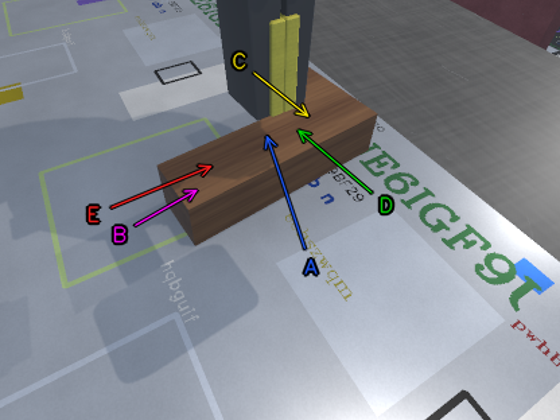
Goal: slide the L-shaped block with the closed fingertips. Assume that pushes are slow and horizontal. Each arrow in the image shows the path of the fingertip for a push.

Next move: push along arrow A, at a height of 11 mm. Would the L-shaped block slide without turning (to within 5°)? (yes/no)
no
